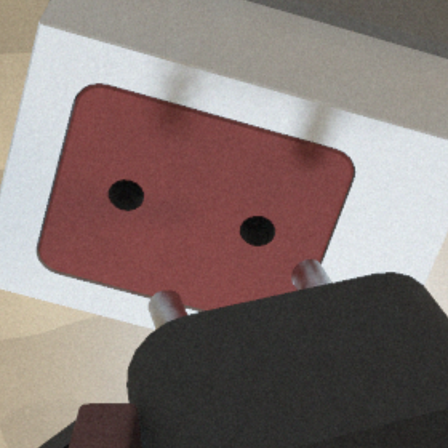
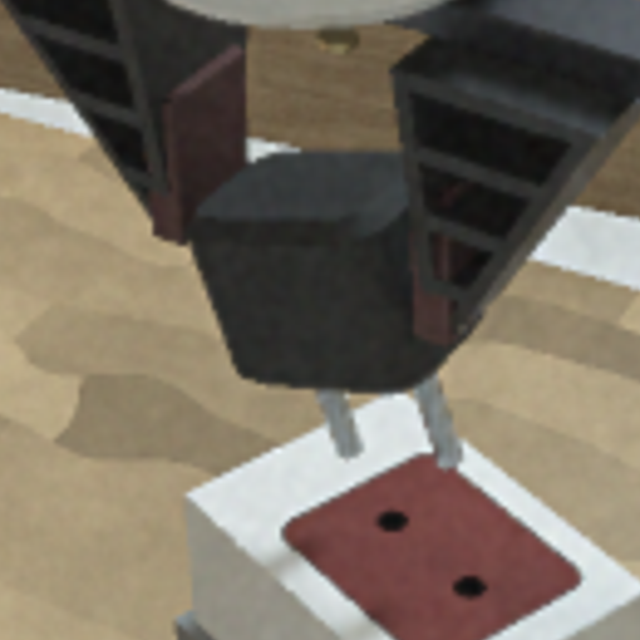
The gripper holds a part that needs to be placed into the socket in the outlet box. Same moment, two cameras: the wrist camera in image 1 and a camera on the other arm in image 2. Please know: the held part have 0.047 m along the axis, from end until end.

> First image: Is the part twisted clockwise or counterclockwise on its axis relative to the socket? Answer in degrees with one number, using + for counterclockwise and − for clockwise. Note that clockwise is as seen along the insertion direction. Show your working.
Across its tip, its midline runs from [147, 306] to [320, 268]
Matched to the socket, that would run from [150, 279] to [316, 293]
So it's rolled about 19° counterclockwise
=> 19

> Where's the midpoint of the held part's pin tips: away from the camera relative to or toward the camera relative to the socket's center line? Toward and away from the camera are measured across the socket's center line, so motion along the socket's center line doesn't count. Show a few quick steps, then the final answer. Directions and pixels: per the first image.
The first image: tip at [235, 286], socket at [192, 213]
The second image: tip at [400, 458], socket at [430, 553]
Let g be the gap along the axis, d the offset away from the first image's camera, and s the offset to the right in the first image
s ≈ 7.1 mm
In the first image it looks 8.3 mm out along the axis: 0.53 g + 0.85 d - 0.03 s = 8.3
In the second image it looks -4.6 mm across the axis (right is positive): 0.67 d - 0.75 s = -4.6
Solving: g = 14.3 mm, d = 1.1 mm
=> Away

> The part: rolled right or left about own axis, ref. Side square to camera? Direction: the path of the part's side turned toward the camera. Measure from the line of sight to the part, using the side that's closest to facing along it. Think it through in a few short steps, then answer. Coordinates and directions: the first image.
Across its tip, its midline runs from [147, 306] to [320, 268]
Square to the camera, that would run from [155, 329] to [315, 245]
So it's rolled about 19° right
=> Right

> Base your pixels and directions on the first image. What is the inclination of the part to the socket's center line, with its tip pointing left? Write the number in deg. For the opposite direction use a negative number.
19

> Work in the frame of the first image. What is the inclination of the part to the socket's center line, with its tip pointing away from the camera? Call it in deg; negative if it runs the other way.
4
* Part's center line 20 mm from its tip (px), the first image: [284, 381]
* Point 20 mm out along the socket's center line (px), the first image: [177, 298]
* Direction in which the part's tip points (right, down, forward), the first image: [-0.29, -0.38, 0.88]
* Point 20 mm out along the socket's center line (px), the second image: [431, 454]
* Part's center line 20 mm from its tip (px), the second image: [361, 345]
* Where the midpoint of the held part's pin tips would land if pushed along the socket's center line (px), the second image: [400, 529]
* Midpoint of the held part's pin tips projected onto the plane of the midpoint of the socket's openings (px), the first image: [241, 226]
